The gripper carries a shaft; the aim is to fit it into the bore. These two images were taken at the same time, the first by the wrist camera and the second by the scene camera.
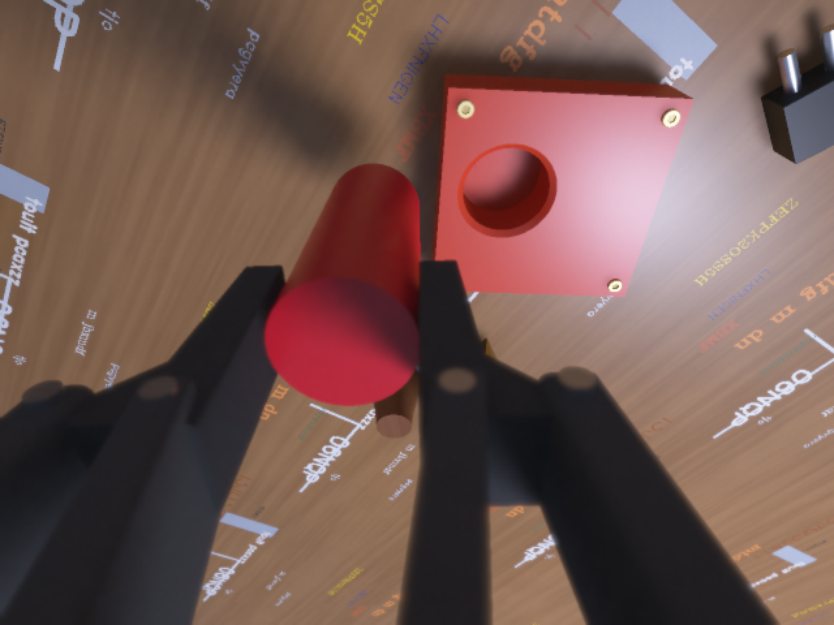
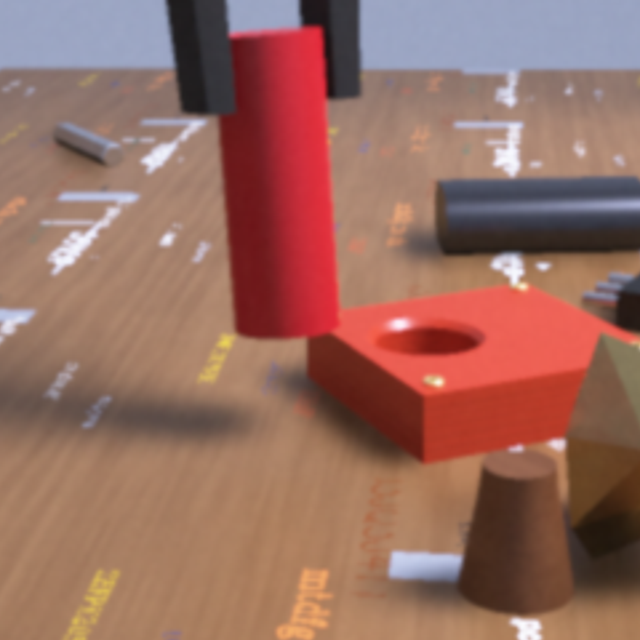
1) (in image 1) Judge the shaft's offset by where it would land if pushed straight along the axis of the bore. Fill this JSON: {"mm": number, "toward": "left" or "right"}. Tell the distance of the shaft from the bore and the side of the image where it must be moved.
{"mm": 42.8, "toward": "right"}
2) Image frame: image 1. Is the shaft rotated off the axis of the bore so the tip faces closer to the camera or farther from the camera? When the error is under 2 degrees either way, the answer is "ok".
farther
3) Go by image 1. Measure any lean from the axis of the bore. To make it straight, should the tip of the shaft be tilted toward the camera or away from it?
The tip should be tilted 6° toward the camera.
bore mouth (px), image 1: (507, 193)
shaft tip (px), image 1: (374, 208)
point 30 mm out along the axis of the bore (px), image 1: (523, 236)
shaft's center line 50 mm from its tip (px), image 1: (358, 279)
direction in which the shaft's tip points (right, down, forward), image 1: [0.00, -0.50, 0.86]
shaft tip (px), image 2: (287, 326)
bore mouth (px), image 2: (426, 336)
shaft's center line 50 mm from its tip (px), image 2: (273, 138)
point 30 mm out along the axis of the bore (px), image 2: (428, 232)
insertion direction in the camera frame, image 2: [0.03, 0.95, 0.31]
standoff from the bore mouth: 9.9 mm
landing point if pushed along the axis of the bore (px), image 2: (287, 362)
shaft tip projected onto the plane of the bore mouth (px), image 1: (376, 195)
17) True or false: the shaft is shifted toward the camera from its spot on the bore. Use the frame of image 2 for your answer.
True
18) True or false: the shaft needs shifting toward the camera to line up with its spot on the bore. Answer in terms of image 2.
False
